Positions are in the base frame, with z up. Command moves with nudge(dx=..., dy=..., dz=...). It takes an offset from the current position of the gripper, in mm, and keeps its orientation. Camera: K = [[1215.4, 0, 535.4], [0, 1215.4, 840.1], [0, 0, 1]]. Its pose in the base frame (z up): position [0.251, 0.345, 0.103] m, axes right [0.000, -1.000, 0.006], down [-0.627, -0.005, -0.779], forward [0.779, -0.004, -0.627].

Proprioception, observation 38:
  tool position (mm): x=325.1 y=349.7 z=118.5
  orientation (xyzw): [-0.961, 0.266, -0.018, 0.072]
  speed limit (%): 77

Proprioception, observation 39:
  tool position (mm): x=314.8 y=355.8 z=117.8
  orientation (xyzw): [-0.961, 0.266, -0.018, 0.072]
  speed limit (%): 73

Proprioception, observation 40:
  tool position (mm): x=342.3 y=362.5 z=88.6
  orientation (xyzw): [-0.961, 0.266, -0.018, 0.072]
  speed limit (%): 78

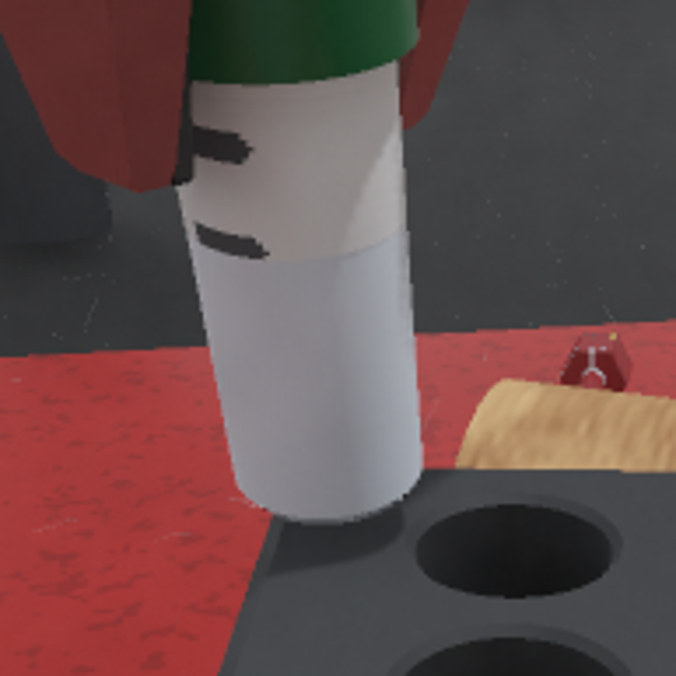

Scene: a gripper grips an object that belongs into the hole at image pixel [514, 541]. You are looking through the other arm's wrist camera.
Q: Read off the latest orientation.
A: [-0.961, 0.266, -0.018, 0.072]

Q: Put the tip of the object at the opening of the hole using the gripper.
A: nudge(dx=-3.2, dy=-15.1, dz=-4.2)

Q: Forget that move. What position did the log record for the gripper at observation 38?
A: x=325.1 y=349.7 z=118.5

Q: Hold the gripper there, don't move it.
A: nudge(dx=0.0, dy=0.0, dz=0.0)
